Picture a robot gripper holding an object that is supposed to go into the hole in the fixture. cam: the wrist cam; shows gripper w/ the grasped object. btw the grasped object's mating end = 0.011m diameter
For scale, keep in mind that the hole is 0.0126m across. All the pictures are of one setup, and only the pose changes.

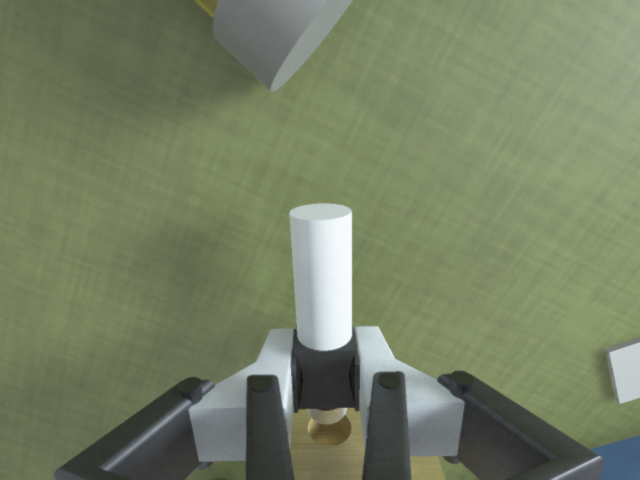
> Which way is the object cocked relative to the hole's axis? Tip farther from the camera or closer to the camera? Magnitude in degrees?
0°
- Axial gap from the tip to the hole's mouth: 6.7 mm

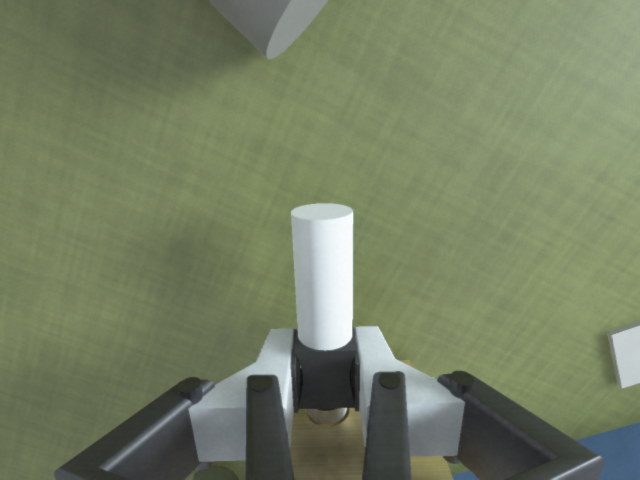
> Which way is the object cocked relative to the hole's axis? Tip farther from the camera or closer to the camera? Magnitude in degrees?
0°
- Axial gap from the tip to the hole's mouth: 0.2 mm

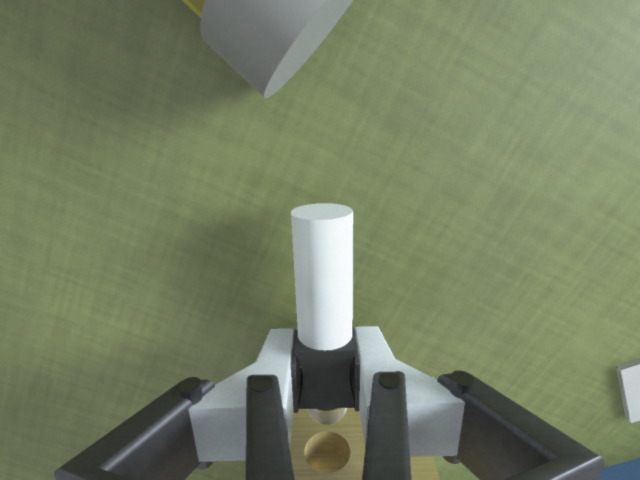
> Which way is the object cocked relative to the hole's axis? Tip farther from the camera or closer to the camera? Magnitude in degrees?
0°
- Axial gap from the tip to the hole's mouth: 8.2 mm

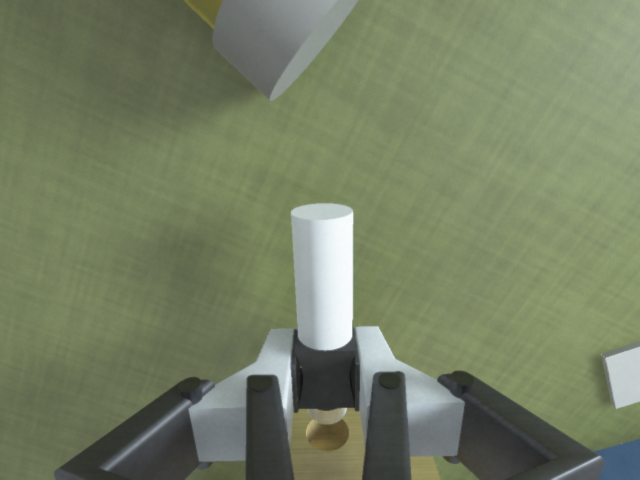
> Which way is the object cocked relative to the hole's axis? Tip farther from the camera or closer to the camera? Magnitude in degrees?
0°
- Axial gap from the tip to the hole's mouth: 8.5 mm
